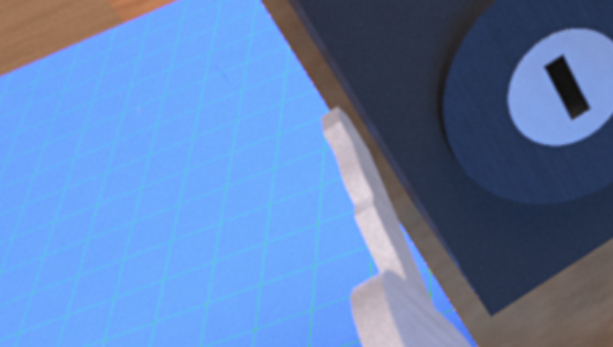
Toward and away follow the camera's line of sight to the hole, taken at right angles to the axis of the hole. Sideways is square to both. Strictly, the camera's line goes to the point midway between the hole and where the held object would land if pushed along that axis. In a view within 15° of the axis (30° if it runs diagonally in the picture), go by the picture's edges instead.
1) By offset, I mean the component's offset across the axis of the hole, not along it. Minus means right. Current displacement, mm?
20 mm
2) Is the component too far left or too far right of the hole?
left
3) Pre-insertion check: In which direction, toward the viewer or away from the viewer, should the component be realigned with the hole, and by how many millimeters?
Away from the viewer, 17 mm
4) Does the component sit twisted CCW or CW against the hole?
It sits twisted 6° CCW.
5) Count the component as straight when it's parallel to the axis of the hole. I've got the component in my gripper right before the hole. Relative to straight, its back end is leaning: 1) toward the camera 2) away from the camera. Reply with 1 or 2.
2
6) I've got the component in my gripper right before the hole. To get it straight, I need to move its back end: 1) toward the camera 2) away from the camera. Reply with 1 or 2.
1
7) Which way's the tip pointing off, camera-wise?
Toward the camera.
